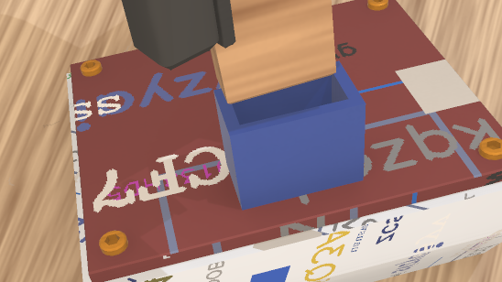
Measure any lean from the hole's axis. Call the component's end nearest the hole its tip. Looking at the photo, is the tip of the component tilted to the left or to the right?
To the right.
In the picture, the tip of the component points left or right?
right
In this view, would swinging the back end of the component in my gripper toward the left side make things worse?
Yes
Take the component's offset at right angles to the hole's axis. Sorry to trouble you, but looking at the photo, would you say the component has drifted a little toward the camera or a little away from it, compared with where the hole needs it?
toward
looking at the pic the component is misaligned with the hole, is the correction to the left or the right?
to the right
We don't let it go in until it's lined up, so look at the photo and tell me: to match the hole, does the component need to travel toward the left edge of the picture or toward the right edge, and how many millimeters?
Toward the right edge, 2 mm
